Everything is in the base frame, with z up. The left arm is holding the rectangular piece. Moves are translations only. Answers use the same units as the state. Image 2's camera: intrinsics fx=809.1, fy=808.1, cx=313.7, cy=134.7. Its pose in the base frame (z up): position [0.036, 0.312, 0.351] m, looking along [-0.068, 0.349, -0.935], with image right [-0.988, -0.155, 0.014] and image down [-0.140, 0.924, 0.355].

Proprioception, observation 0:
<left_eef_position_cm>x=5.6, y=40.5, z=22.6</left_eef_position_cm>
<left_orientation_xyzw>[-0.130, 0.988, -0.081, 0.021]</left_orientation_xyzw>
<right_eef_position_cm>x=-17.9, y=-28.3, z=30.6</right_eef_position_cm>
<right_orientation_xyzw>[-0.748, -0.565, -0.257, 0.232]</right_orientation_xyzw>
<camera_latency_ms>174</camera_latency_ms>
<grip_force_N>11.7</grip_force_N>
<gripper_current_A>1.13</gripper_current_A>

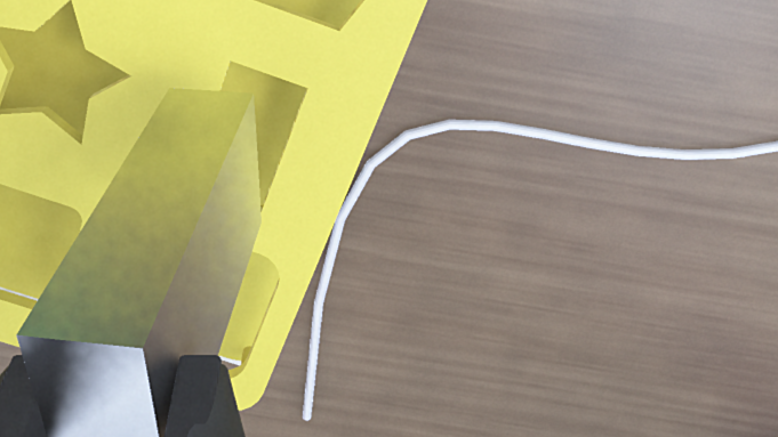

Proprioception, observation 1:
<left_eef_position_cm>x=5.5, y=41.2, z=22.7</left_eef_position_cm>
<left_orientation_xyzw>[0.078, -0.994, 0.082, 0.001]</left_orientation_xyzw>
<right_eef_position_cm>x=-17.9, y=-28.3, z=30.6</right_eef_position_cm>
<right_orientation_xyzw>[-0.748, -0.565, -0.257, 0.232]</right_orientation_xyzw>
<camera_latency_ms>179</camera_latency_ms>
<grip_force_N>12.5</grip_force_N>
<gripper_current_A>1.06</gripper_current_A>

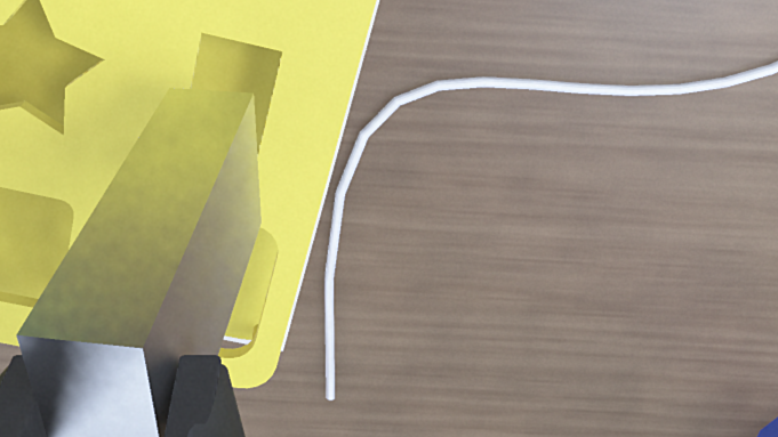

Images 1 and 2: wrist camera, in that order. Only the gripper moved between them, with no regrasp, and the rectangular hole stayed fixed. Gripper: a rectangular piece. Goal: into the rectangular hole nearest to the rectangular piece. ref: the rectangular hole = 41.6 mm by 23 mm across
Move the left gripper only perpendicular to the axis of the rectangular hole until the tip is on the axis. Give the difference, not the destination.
x=0.0, y=-0.4, z=0.0
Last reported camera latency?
179 ms
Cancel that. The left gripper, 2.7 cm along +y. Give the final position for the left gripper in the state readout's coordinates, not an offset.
x=5.5, y=43.9, z=22.7
